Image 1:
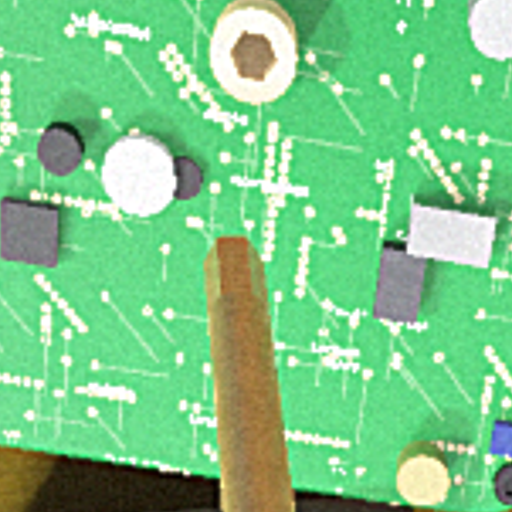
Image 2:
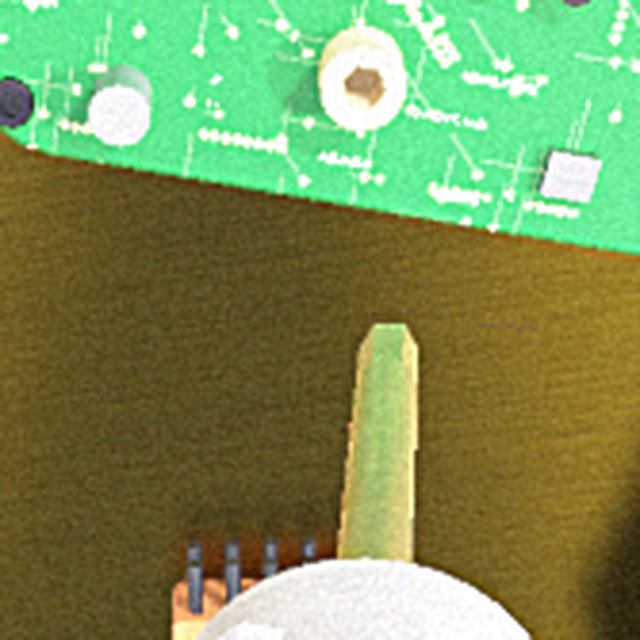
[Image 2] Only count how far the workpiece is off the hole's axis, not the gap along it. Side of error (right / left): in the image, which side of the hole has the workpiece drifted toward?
Left
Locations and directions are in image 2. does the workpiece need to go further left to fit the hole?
no
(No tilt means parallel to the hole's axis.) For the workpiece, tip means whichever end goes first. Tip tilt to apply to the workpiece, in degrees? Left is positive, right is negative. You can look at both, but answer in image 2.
+4°
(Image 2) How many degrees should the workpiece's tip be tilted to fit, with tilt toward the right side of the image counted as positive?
-4°
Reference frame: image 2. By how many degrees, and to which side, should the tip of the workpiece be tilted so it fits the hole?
4° to the left
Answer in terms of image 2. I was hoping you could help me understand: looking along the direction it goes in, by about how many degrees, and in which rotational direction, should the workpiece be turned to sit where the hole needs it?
11° clockwise
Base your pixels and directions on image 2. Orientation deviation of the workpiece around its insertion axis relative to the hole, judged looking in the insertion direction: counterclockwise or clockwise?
counterclockwise
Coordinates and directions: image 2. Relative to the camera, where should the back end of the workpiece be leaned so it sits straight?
Away from the camera
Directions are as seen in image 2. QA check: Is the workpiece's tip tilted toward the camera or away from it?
The tip is tilted 8° away from the camera.
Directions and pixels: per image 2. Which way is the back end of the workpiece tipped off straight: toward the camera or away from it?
The back end is tipped toward the camera.
